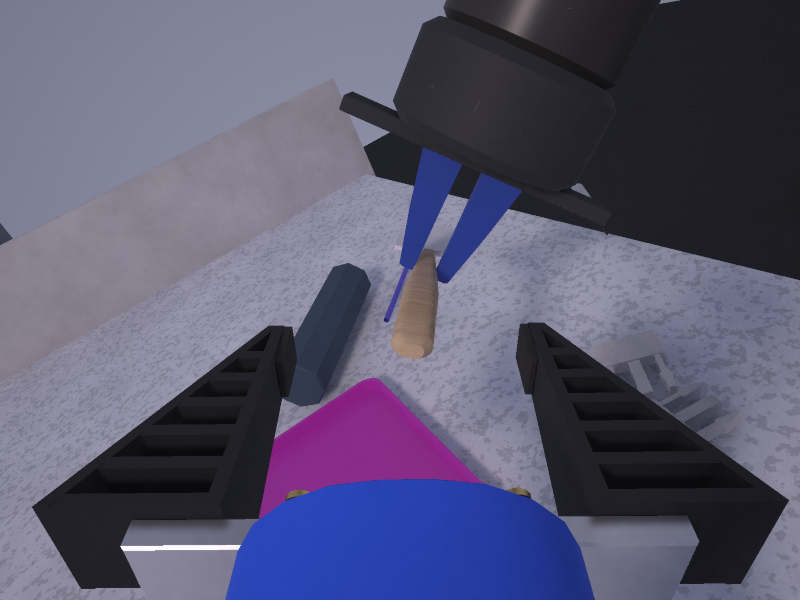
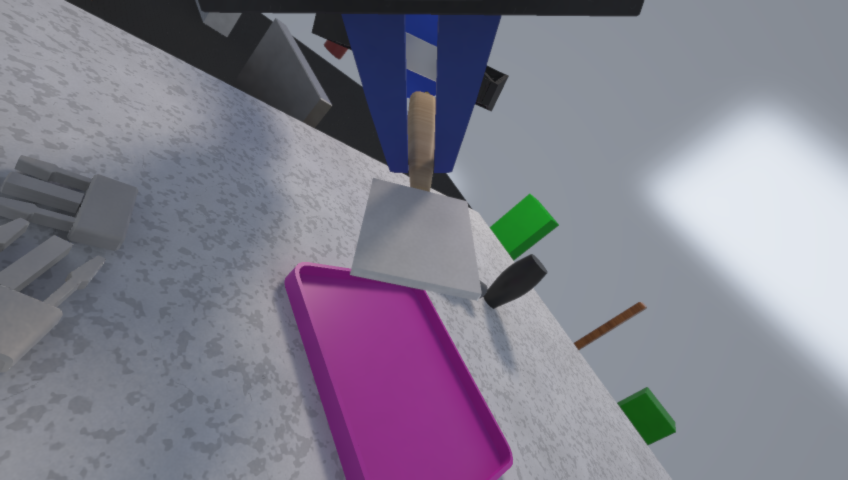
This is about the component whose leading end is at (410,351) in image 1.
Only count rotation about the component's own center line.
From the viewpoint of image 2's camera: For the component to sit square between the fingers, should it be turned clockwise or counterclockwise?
Counterclockwise
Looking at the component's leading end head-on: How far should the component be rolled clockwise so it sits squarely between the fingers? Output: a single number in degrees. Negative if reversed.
16
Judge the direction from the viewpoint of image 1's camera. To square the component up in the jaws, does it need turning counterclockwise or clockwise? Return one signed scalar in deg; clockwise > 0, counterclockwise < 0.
16
